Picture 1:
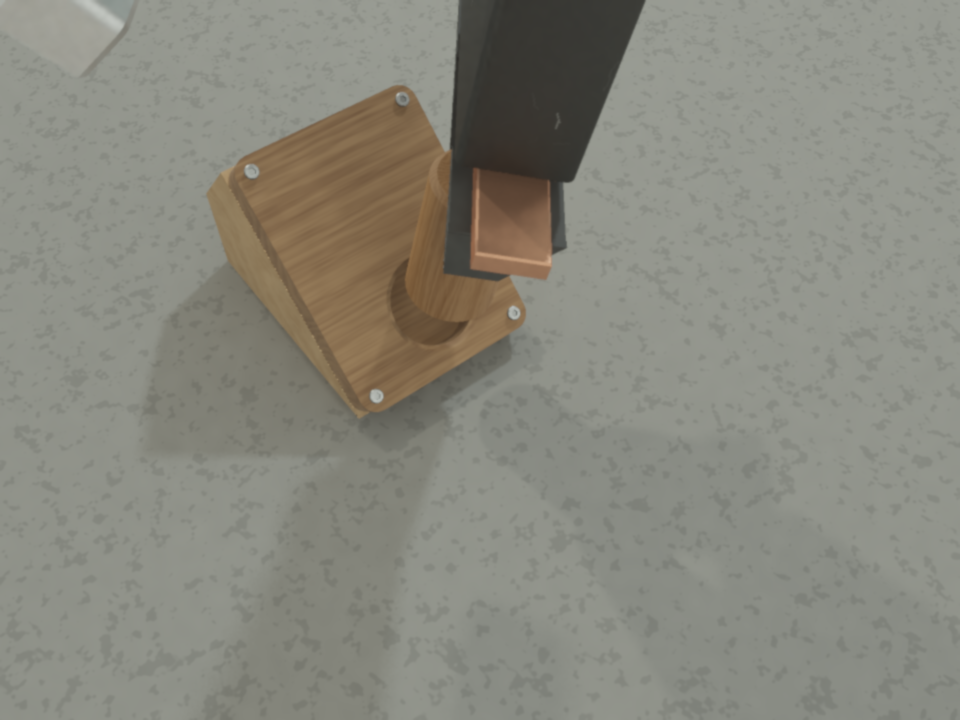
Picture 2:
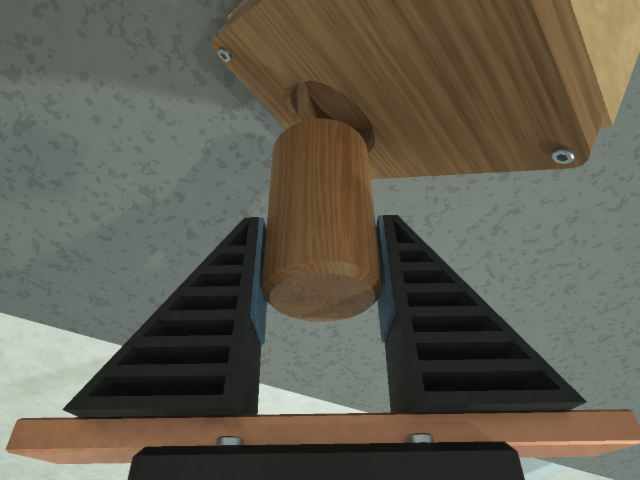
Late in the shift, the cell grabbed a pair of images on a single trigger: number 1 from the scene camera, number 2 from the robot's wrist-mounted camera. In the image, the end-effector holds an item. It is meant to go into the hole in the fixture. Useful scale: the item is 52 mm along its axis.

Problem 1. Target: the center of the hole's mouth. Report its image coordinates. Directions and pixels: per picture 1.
[434, 301]

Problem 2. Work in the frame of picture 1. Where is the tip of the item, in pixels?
[449, 288]

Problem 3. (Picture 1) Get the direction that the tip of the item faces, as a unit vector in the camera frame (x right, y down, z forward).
[-0.20, 0.56, 0.80]

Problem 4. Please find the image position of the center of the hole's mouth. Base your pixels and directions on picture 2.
[327, 121]

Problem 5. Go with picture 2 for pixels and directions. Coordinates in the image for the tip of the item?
[319, 152]

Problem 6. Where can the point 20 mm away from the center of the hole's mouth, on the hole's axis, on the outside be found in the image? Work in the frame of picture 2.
[297, 169]

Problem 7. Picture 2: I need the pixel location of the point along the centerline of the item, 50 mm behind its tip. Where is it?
[322, 292]

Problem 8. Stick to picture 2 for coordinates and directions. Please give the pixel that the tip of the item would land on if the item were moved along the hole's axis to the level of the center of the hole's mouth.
[336, 126]

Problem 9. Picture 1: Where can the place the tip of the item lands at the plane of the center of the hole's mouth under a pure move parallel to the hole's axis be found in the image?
[437, 292]

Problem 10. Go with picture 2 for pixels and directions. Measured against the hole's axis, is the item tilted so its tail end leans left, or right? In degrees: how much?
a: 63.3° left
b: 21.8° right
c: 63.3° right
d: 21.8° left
b

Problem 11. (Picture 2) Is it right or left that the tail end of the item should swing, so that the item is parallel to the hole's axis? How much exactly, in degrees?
left, 21.8°

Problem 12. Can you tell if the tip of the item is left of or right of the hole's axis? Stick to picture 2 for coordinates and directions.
right

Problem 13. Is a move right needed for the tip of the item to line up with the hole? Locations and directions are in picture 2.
no

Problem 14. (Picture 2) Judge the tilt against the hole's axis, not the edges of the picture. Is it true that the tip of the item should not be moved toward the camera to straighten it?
No

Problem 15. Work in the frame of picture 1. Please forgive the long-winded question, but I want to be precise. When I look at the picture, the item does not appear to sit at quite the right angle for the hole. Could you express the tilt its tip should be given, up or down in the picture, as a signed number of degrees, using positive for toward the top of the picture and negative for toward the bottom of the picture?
+32.9°

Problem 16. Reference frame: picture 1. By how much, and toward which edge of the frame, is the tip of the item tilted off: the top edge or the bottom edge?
32.9° toward the bottom edge
